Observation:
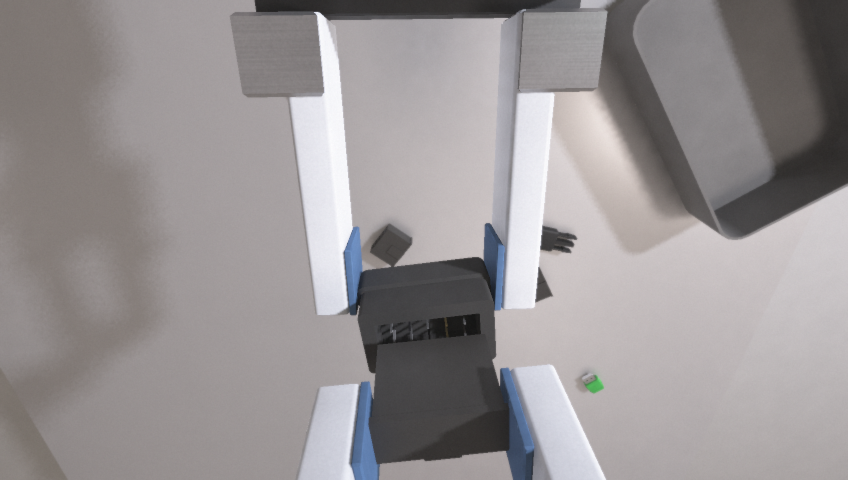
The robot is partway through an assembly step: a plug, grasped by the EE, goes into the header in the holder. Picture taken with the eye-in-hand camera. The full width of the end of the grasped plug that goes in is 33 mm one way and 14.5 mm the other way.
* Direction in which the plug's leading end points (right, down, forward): [-0.05, -0.44, 0.90]
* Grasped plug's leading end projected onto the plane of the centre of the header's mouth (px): [432, 344]
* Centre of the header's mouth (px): [429, 338]
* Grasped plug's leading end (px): [433, 356]
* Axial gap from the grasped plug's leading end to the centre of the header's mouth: 5.7 mm
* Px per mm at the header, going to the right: 3.1

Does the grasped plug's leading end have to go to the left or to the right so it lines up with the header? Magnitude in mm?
Left, 0.7 mm

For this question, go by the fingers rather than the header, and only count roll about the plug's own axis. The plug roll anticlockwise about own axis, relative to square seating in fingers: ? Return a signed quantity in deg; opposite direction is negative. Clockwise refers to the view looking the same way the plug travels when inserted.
0

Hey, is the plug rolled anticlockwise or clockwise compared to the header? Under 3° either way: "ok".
ok

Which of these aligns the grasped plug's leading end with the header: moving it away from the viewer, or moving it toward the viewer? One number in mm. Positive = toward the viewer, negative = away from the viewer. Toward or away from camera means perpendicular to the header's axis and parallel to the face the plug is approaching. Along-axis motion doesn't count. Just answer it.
2.7

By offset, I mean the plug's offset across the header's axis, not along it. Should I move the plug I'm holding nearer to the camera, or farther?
I should move it nearer.
